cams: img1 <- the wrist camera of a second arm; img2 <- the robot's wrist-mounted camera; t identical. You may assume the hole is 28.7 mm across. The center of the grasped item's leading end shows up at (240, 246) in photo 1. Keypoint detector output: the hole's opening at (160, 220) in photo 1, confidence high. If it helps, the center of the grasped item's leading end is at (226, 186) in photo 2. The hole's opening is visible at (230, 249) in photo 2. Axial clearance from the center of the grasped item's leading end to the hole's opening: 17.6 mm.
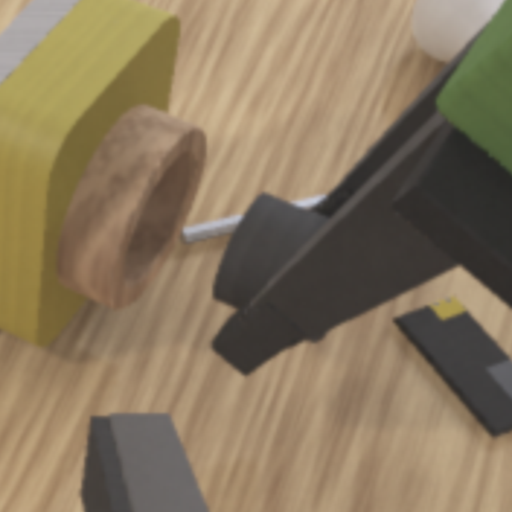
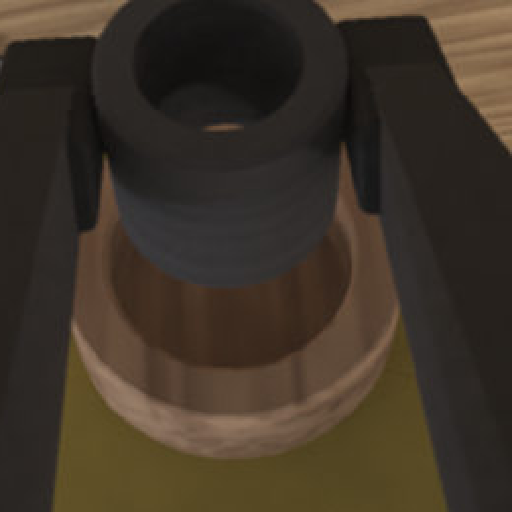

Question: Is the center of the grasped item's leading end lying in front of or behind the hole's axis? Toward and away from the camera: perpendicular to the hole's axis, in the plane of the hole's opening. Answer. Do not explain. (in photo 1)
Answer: In front

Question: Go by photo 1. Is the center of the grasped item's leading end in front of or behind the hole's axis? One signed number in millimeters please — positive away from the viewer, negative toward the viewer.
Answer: -1.6
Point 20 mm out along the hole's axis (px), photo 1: (249, 258)
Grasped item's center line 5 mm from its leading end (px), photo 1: (263, 256)
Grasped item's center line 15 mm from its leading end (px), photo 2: (221, 102)
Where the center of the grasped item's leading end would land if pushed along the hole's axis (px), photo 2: (231, 265)
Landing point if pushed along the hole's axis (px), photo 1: (161, 213)
